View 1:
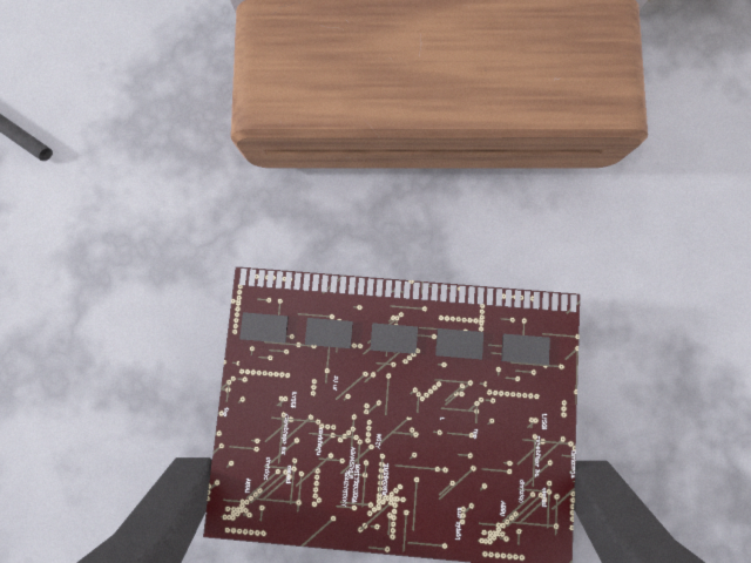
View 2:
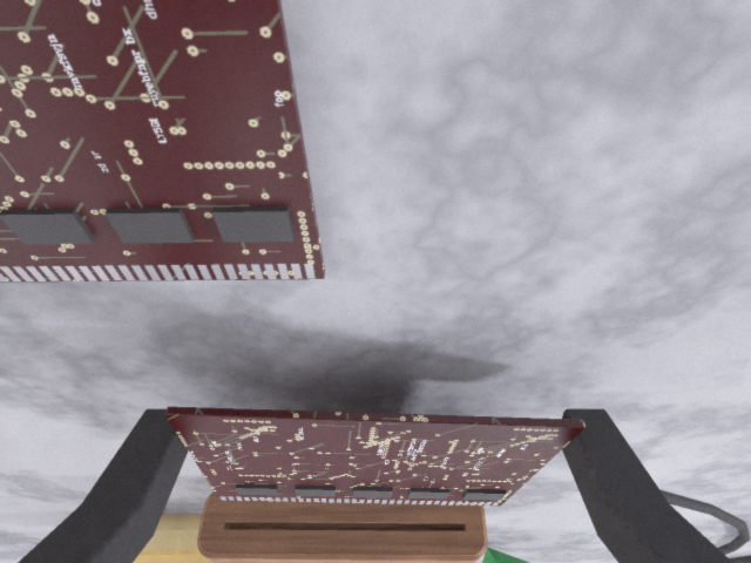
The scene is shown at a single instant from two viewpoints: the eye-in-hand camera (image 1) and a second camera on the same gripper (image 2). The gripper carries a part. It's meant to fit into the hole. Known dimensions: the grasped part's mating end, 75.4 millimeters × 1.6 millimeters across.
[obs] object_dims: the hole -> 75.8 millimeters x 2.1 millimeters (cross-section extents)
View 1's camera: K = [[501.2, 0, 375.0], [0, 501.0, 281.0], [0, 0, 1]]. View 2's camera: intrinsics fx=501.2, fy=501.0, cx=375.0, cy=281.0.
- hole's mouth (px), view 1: (432, 151)
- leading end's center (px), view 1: (406, 280)
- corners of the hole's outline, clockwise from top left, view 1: (269, 150), (598, 150), (594, 153), (271, 153)
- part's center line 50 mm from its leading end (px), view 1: (388, 519)
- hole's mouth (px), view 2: (344, 526)
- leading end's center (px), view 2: (362, 500)
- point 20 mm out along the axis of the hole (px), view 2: (341, 510)
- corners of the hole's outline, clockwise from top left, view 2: (228, 522), (461, 523), (462, 530), (227, 529)
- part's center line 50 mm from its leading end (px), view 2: (377, 430)
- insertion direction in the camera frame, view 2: [0.00, 0.61, 0.79]
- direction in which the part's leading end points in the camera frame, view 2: [-0.08, 0.61, 0.79]
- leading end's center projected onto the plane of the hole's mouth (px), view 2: (364, 524)
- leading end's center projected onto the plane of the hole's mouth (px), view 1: (405, 152)
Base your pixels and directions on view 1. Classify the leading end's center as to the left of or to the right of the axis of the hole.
left
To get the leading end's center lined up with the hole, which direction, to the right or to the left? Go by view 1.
right
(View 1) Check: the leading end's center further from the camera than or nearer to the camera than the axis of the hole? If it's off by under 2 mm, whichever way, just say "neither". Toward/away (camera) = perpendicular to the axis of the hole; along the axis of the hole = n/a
neither
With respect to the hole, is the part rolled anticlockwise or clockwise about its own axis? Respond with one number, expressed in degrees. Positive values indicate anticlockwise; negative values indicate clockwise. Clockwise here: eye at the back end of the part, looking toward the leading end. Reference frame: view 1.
0
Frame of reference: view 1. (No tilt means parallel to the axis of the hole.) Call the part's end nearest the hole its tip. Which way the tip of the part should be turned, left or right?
It should be turned to the left.
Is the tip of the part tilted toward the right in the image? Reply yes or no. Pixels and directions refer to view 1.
yes
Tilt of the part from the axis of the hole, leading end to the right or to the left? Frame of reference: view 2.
left
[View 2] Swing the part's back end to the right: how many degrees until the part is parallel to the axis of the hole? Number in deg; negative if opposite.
-4
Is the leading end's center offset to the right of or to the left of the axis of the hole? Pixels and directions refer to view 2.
right
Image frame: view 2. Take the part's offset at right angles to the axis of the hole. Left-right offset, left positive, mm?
-6.2 mm
